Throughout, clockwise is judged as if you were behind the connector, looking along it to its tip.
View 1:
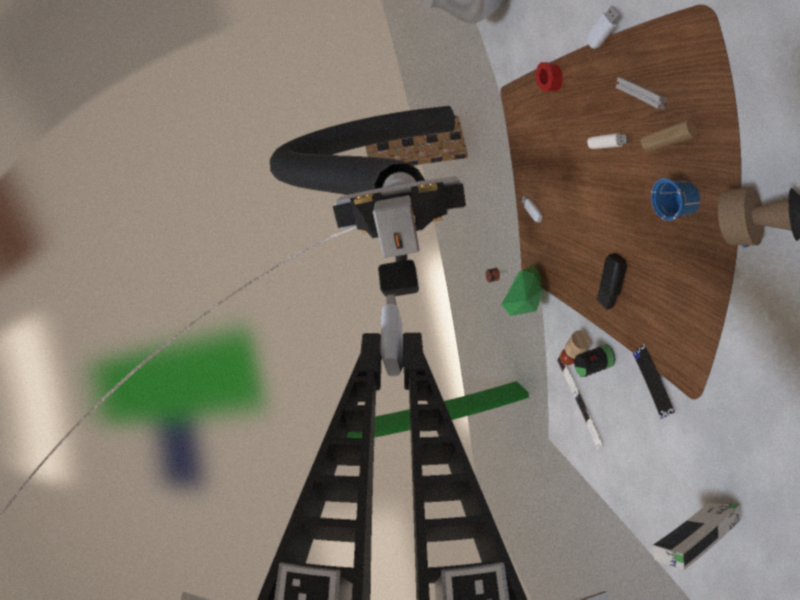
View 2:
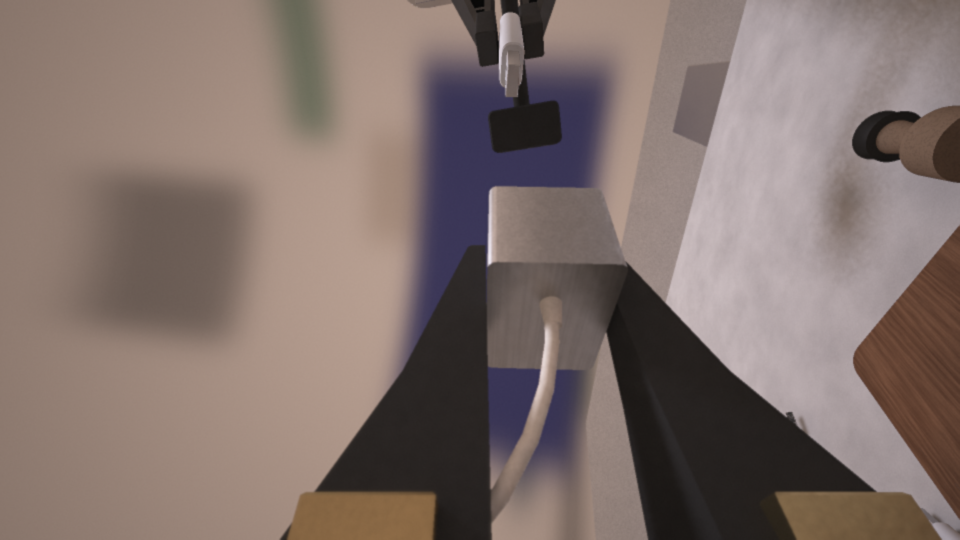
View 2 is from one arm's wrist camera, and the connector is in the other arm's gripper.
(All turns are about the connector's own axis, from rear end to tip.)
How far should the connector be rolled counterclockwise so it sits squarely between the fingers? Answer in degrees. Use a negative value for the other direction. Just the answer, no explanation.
-11
